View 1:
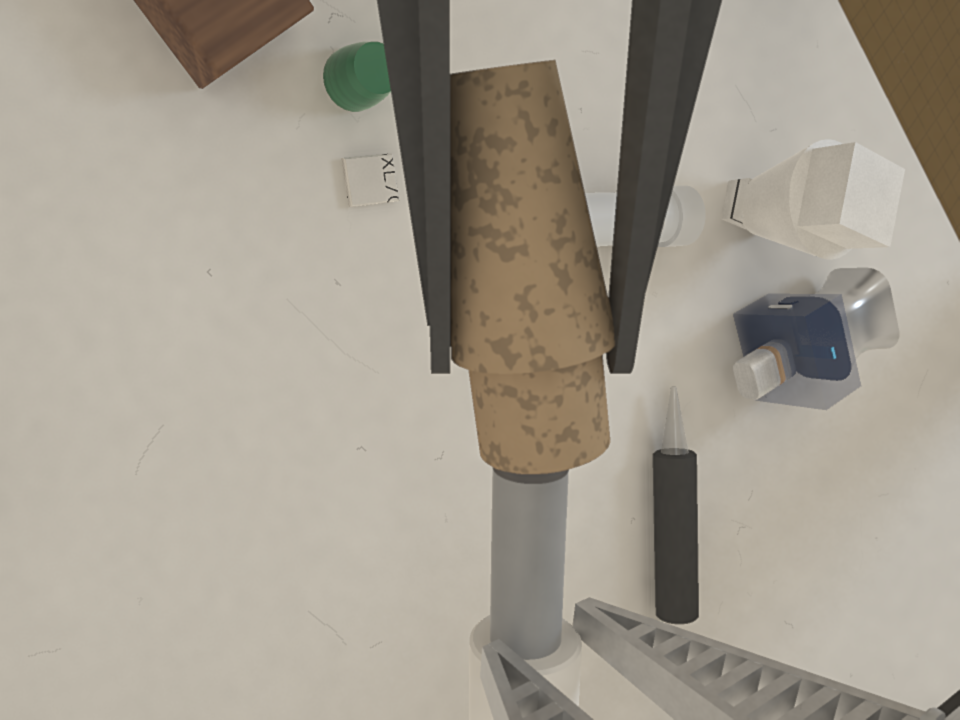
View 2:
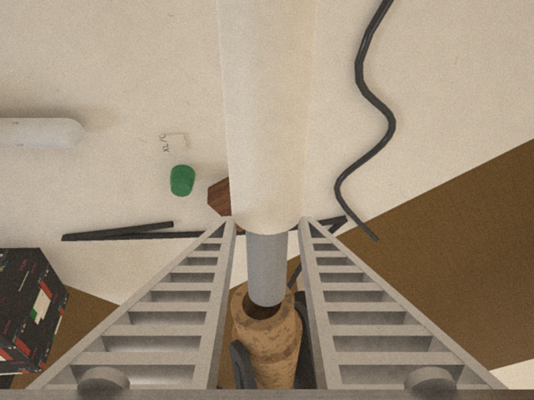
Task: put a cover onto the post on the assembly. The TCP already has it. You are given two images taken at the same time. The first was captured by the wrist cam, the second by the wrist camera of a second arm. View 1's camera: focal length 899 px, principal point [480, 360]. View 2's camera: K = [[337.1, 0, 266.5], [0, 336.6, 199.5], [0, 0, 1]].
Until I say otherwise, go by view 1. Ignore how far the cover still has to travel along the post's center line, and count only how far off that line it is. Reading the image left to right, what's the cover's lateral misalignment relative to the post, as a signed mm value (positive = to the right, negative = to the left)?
+2.1 mm

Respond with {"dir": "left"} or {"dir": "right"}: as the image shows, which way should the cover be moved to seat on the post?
{"dir": "left"}

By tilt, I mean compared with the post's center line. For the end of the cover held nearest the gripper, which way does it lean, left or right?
left
